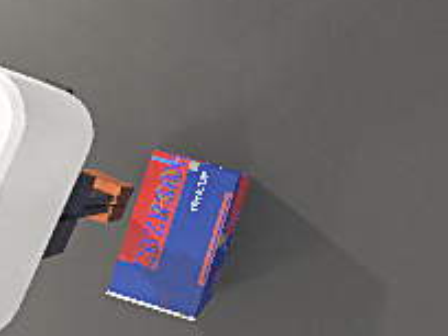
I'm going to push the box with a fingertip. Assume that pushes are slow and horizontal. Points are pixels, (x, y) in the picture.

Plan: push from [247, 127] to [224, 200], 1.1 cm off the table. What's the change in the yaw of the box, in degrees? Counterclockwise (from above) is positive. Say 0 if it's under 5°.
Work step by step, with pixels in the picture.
In the picture, it goes mostly down.
The center of mass is at [186, 228]. Projected to the push's height, it's at [193, 225].
The push's line passes right of the center of mass.
Pushing down, right of the center of mass, turns it clockwise.
Answer: -9
